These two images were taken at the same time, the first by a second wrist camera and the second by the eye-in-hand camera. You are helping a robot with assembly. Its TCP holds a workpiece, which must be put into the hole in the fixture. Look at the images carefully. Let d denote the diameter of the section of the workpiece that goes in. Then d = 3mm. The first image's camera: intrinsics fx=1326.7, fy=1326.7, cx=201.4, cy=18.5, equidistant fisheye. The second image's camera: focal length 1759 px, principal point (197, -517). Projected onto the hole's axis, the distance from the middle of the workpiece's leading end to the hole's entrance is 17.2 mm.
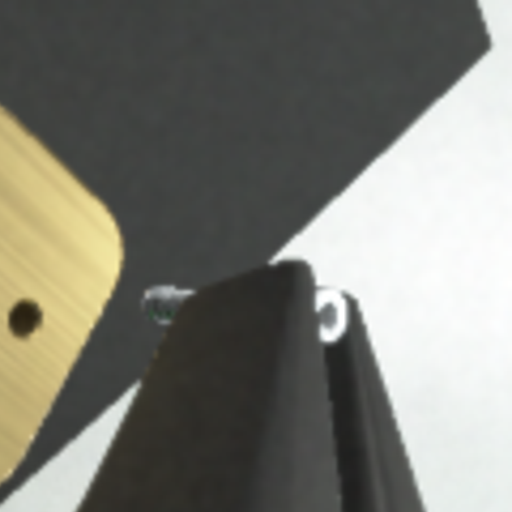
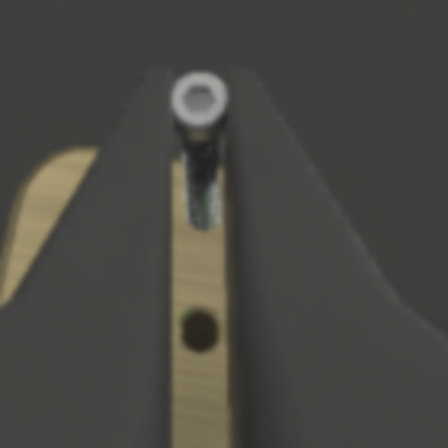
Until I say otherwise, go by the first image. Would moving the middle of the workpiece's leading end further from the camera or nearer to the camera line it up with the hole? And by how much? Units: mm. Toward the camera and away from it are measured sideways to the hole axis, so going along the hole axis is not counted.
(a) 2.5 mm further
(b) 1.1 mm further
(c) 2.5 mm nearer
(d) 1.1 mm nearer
d

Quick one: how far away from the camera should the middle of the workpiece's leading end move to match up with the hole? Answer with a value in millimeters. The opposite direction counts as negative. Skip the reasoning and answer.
-1.1

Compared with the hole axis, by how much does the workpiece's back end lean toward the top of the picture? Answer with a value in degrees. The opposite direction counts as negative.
1
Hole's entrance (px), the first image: (25, 319)
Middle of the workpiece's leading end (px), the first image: (153, 304)
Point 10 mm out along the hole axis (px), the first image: (89, 328)
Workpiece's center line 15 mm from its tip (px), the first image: (275, 312)
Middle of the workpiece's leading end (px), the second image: (202, 215)
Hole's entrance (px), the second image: (199, 329)
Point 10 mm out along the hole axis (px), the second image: (200, 285)
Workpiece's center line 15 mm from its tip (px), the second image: (200, 134)
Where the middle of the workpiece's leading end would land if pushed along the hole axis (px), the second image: (201, 295)
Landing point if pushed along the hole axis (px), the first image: (37, 292)
